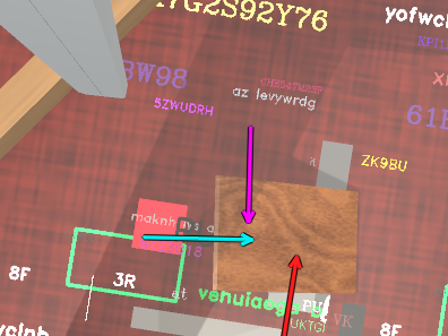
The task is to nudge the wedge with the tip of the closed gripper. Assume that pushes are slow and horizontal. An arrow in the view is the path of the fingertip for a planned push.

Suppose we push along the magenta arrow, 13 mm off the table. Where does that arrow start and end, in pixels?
From (250, 127) to (248, 221)

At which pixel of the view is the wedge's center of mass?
(271, 239)

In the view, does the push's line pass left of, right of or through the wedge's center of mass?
Left of it

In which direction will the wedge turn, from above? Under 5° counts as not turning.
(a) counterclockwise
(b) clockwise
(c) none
a
